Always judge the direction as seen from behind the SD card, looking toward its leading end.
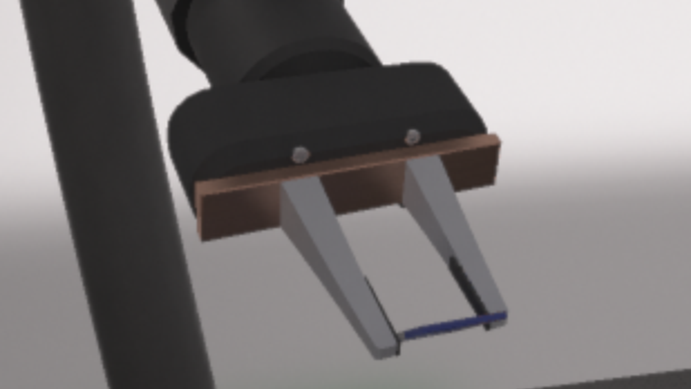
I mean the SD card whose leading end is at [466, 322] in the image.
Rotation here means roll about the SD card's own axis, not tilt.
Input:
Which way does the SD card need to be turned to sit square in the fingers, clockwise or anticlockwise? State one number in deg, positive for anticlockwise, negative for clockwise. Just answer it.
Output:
-4.4
